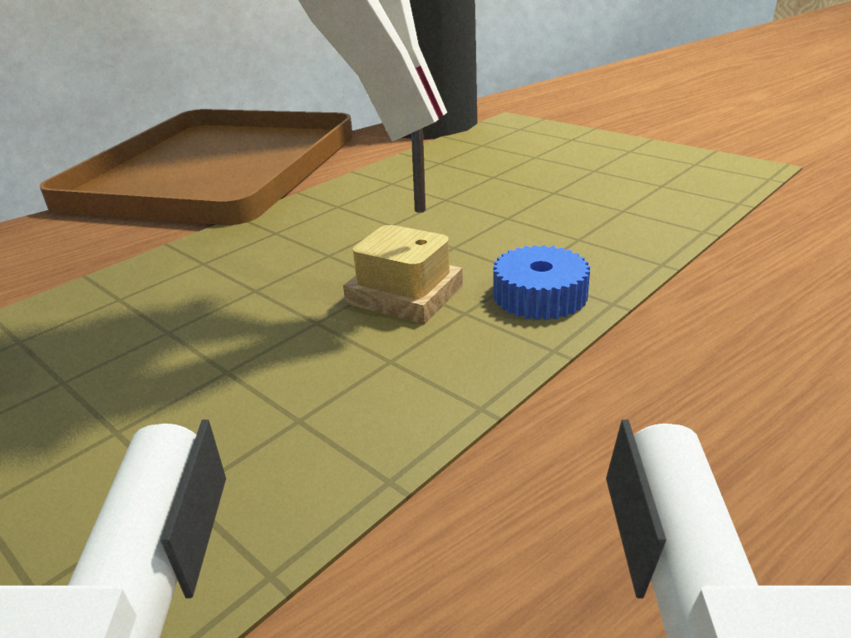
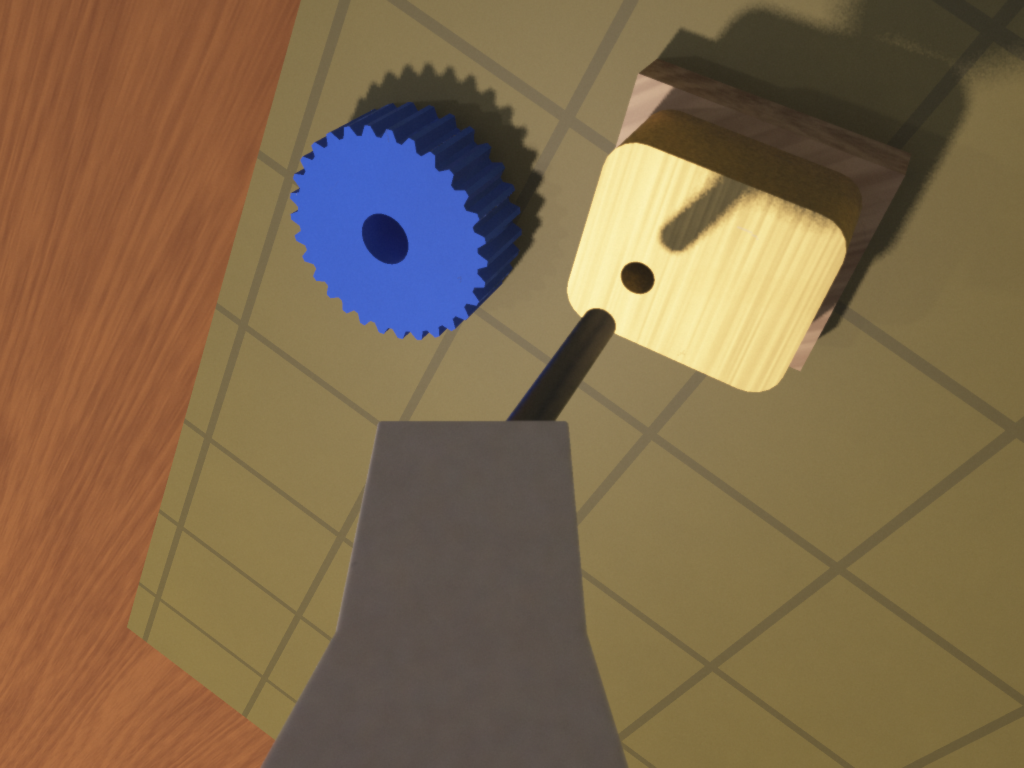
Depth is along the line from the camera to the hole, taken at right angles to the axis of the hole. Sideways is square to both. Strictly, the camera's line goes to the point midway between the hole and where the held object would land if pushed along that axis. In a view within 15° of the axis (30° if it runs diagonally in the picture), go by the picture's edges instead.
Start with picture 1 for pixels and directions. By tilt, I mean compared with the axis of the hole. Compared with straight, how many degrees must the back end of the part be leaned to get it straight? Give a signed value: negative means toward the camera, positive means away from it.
-3°
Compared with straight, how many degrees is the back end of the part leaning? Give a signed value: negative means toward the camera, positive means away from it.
+3°
